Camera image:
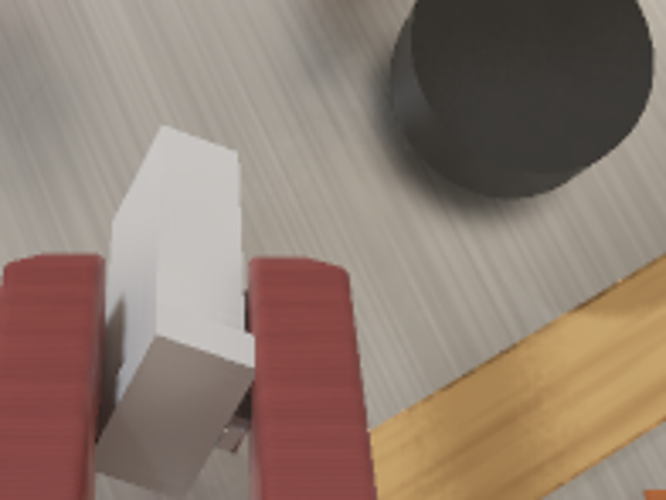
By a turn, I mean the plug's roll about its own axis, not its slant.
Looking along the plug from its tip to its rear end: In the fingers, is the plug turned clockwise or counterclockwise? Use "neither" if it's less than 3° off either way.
counterclockwise
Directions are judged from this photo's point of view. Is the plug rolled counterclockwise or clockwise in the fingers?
clockwise
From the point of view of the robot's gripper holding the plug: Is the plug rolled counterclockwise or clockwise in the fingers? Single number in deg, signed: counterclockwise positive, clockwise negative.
-22
